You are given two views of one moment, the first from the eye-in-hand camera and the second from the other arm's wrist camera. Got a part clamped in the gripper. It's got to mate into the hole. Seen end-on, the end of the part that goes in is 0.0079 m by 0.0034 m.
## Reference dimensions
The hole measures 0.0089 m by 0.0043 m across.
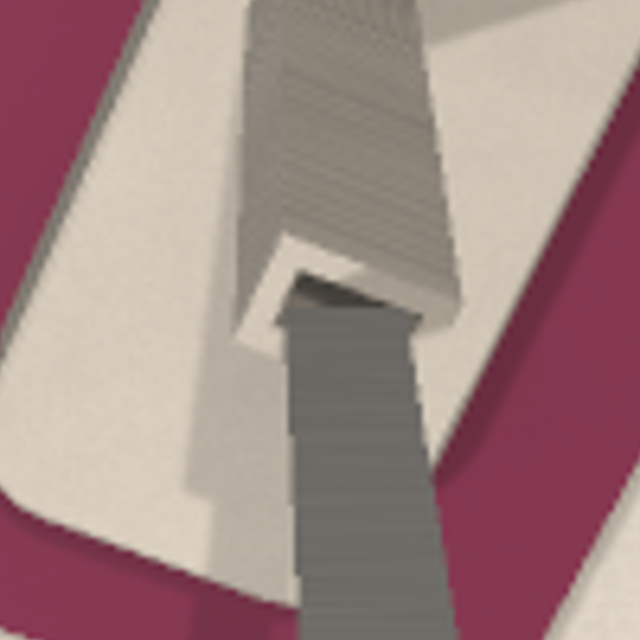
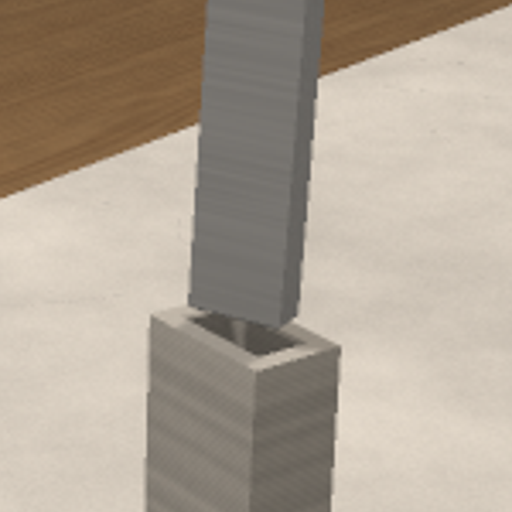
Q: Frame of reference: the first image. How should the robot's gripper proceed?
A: Twist the part 24° clockwise, as seen from its back end. Then slide it straight in.
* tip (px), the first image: (345, 329)
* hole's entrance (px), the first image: (348, 322)
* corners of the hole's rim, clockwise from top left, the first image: (299, 271), (422, 319), (395, 372), (274, 325)
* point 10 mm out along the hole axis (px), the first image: (352, 391)
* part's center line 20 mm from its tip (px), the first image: (359, 468)
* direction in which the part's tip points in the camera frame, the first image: [-0.03, -0.31, 0.95]
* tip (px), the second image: (242, 313)
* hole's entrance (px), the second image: (243, 329)
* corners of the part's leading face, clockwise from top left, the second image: (187, 308), (207, 295), (298, 318), (279, 332)
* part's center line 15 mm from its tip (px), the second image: (256, 130)
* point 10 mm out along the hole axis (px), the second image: (248, 210)
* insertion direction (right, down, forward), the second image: [0.01, 0.93, 0.36]
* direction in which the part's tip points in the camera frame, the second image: [-0.02, 0.94, 0.35]
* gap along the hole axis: 1.3 mm
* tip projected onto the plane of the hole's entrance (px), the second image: (242, 328)
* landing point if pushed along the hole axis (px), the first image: (345, 320)
